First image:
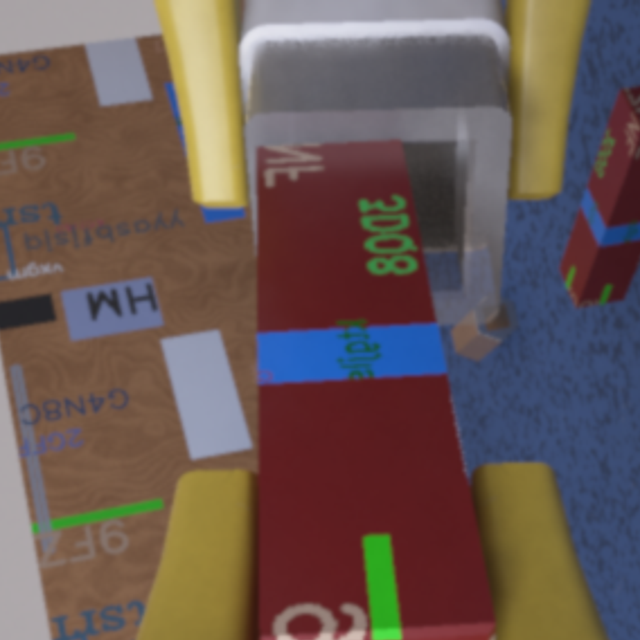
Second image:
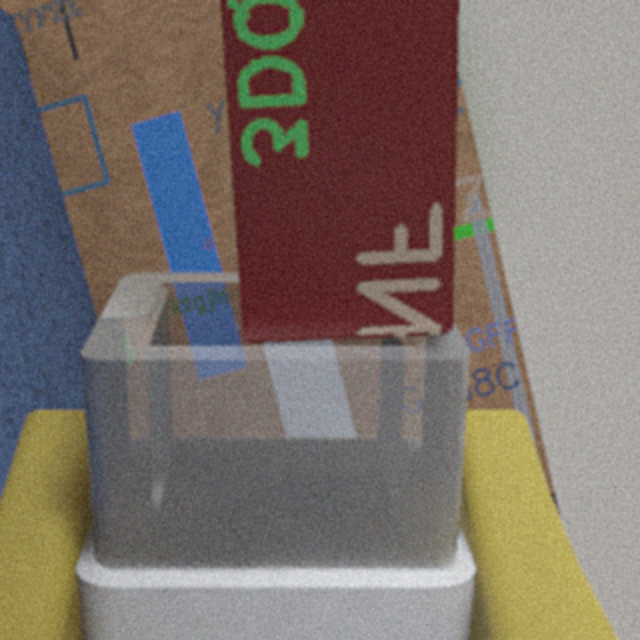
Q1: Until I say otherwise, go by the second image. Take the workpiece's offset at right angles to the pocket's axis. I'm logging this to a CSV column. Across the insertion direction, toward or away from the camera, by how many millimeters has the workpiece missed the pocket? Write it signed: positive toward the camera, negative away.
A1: 3
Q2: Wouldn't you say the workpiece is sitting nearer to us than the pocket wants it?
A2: Yes
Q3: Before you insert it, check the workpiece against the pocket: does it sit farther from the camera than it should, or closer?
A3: Closer
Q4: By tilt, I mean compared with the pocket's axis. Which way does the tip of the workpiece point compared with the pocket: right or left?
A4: Right
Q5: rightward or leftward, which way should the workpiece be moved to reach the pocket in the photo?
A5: leftward
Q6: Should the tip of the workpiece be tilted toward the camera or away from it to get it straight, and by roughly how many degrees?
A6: Toward the camera, 4.4°
